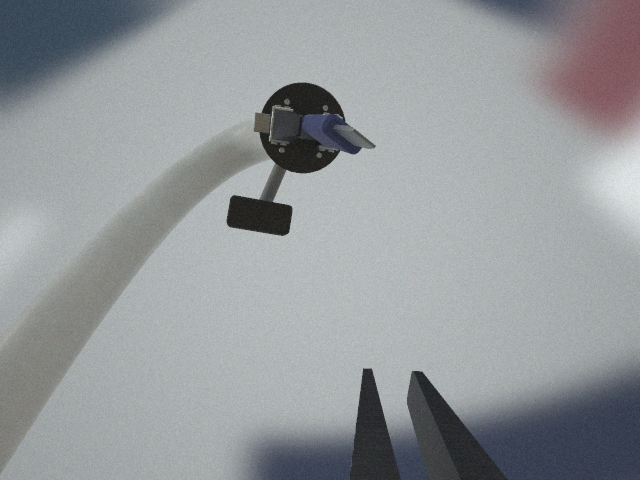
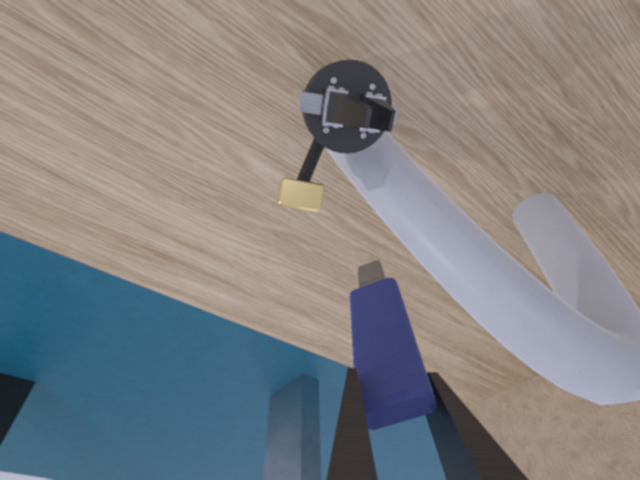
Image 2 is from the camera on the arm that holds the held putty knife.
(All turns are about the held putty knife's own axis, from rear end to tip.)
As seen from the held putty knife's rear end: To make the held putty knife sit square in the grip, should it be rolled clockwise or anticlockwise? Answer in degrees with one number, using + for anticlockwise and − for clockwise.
-28
